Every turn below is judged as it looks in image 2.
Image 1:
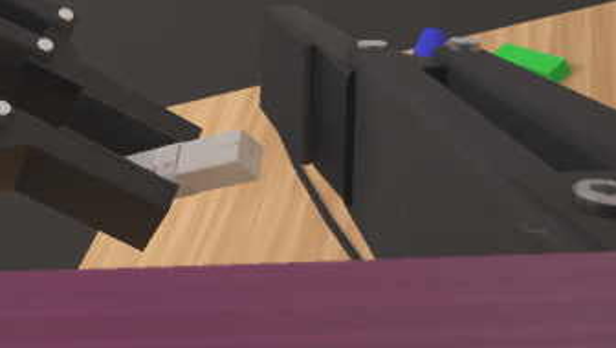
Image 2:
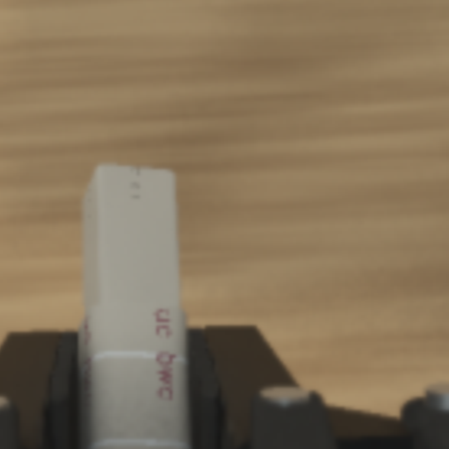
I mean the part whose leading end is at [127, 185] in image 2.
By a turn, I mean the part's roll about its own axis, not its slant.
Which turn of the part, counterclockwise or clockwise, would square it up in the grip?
counterclockwise
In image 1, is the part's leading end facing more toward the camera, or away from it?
toward
